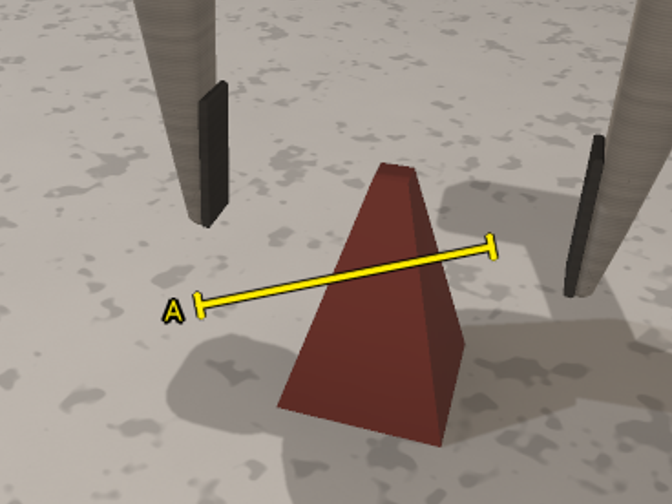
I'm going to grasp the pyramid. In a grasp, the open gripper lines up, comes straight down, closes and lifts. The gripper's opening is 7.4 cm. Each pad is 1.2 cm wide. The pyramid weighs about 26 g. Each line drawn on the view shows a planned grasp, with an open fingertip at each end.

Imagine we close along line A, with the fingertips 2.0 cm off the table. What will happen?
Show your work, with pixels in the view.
Open fingertips: [199, 305] and [491, 246]
Way in: clear.
The fingers overlap it by 2.8 cm from their tips.
They meet a corner or a slope.
That's too steep for friction to hold.
Answer: It slips out as the fingers close.
